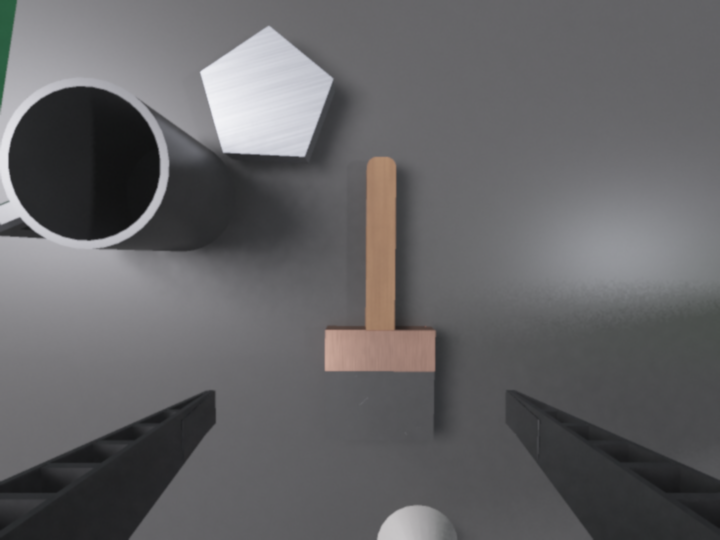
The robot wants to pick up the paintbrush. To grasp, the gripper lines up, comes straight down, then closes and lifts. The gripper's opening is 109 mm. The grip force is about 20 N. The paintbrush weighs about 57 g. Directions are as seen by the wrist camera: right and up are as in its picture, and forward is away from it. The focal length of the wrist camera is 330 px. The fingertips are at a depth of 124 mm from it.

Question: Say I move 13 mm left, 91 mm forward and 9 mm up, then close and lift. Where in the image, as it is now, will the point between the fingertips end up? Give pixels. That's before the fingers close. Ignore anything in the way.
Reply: (340, 334)

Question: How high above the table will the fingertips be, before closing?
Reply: 6 mm

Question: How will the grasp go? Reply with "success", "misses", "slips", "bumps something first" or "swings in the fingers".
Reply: bumps something first
